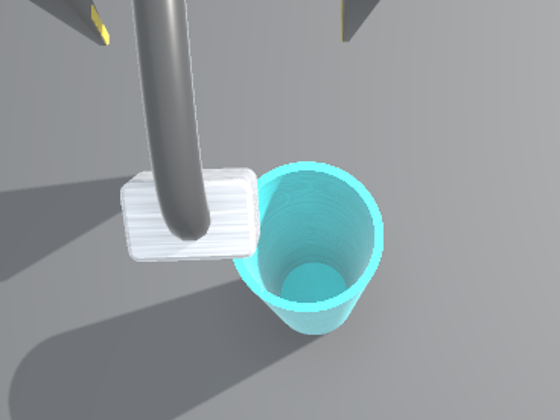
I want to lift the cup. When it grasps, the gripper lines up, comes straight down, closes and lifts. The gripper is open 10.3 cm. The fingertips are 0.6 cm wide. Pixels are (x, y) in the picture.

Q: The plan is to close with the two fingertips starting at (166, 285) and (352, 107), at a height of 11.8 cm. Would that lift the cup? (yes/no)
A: no
